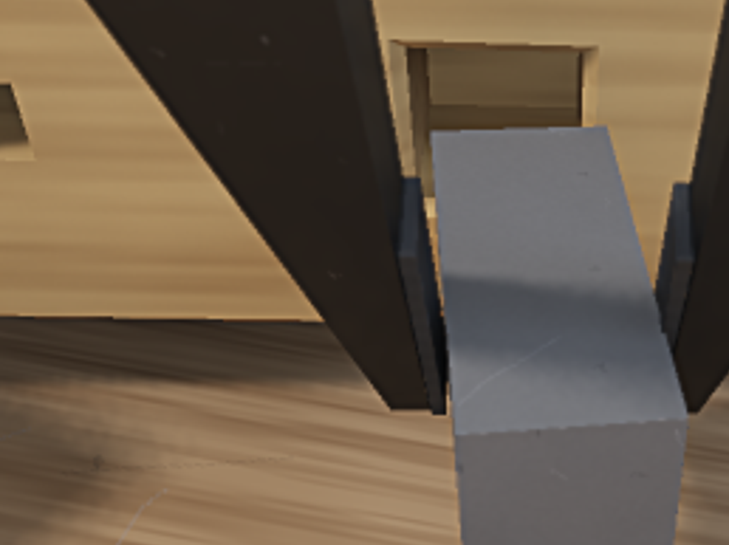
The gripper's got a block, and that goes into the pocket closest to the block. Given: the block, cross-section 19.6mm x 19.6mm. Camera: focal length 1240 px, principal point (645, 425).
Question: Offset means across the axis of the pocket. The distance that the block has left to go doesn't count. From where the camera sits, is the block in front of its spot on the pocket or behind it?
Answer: behind
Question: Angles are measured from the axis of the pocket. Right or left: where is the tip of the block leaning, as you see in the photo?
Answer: left
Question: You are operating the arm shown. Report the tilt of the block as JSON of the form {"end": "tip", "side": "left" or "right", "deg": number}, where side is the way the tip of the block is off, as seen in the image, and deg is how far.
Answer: {"end": "tip", "side": "left", "deg": 6.5}
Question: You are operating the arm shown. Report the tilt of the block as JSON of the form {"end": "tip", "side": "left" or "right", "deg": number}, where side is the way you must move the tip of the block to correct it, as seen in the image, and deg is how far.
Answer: {"end": "tip", "side": "right", "deg": 6.5}
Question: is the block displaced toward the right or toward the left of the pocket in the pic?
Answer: toward the right
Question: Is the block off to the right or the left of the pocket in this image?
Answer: The right
